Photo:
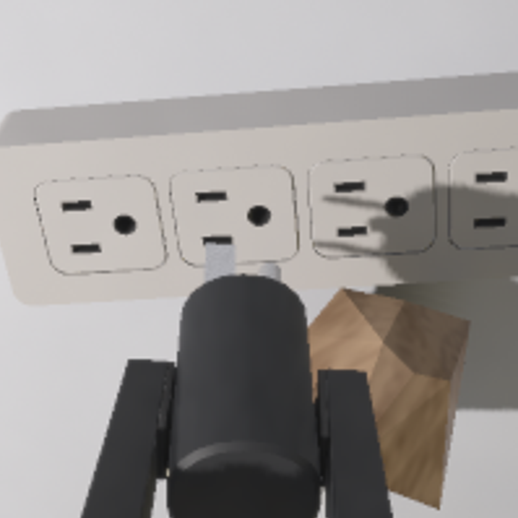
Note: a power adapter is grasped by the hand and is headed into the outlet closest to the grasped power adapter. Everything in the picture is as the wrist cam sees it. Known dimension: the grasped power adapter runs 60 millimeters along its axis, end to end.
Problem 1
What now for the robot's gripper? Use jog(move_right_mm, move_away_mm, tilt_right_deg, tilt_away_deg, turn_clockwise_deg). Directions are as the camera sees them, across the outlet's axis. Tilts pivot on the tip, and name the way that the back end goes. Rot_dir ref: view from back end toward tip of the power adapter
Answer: jog(-2.8, 2.3, -3, -4, -8)
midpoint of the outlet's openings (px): (235, 217)
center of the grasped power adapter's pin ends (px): (243, 269)
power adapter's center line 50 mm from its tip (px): (243, 453)
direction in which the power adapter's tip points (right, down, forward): [-0.01, -0.53, 0.85]
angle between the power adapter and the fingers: 5.4°
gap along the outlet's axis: 25 mm
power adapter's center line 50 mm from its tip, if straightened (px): (231, 438)
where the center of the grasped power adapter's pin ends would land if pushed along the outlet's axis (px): (247, 210)
